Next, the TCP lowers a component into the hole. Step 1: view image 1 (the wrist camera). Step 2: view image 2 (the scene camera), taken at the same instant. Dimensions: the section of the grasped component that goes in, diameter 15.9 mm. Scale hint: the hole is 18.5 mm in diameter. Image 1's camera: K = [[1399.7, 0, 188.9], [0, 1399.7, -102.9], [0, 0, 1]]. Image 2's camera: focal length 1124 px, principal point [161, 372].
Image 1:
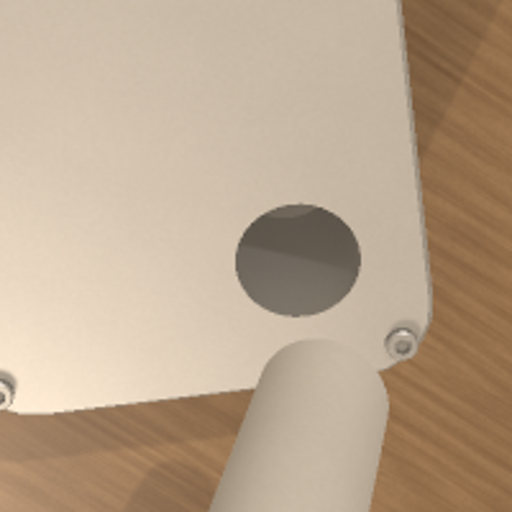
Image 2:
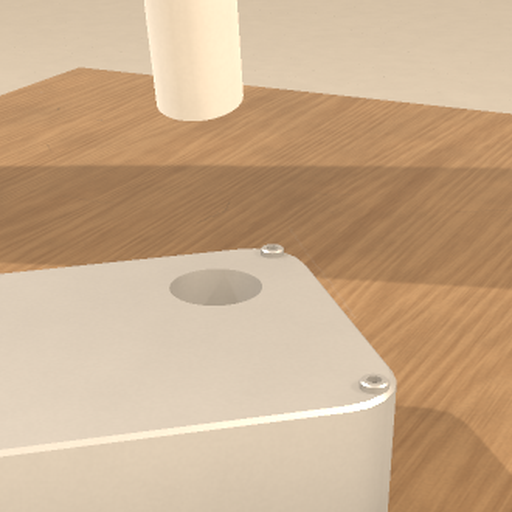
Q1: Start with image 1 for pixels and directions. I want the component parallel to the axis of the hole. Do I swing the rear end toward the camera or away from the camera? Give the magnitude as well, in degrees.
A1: Away, 7°

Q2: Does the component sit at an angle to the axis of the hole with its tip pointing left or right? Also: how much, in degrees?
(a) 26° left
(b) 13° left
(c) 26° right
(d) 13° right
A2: d

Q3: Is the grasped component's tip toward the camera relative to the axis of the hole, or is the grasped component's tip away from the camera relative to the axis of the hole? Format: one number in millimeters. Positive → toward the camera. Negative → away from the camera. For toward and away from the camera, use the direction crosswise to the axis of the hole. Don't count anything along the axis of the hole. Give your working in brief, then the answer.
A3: Image 1: tip at [322, 400], hole at [298, 261]
Image 2: tip at [199, 99], hole at [215, 286]
Let g be the gap along the axis, d the offset away from image 1's camera, and s the offset to the right in image 1
s ≈ 0.5 mm
In image 1 it looks 16.5 mm out along the axis: 0.5 g + 0.87 d = 16.5
In image 2 it looks 34.3 mm out along the axis: 0.92 g + 0.09 d + 0.38 s = 34.3
Solving: g = 37.3 mm, d = -2.5 mm
Answer: 2.5
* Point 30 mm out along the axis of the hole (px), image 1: [315, 381]
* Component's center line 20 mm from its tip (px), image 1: [295, 495]
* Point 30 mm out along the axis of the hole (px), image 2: [213, 138]
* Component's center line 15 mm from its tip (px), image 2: [192, 21]
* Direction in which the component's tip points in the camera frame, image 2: [0.11, 0.74, 0.66]
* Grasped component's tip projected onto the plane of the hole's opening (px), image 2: [203, 287]
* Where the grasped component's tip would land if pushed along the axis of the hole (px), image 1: [299, 246]

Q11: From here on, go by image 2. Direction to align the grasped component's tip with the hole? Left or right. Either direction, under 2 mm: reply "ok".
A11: Right

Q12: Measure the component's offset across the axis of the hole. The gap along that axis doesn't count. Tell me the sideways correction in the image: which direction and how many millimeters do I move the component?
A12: Right, 2.4 mm
